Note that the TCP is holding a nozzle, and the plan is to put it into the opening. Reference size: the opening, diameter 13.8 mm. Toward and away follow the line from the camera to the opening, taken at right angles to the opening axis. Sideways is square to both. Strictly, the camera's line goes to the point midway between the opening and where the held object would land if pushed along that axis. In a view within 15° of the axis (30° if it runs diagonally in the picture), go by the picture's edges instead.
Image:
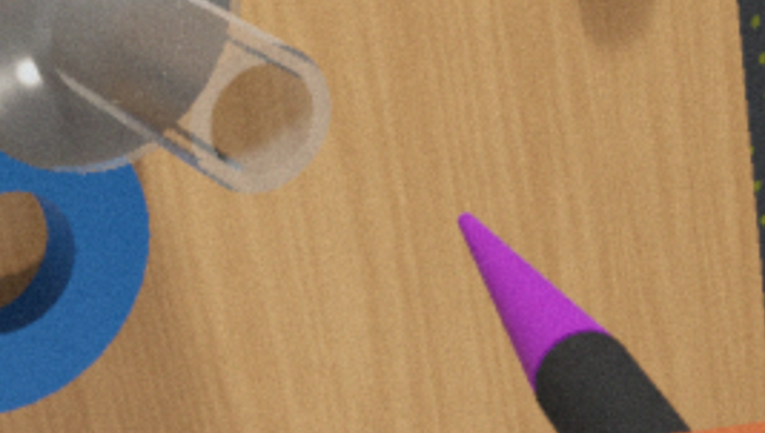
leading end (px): (465, 220)
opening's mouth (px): (262, 119)
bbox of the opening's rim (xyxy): [210, 63, 313, 173]
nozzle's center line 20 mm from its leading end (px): (521, 295)
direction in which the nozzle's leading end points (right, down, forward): [-0.39, -0.38, 0.84]
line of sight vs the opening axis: 34 degrees
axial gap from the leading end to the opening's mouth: 29 mm
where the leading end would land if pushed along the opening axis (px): (332, 143)
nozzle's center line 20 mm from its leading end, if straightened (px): (570, 281)
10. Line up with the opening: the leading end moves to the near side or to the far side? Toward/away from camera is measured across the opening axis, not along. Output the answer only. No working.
near side
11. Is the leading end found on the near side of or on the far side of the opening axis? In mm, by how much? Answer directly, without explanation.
far side, 11 mm
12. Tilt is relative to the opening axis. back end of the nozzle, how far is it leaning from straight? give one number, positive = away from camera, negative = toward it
-13°
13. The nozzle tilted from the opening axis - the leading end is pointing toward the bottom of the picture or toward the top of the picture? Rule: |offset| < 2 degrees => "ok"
up
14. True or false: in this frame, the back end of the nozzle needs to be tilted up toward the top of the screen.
True
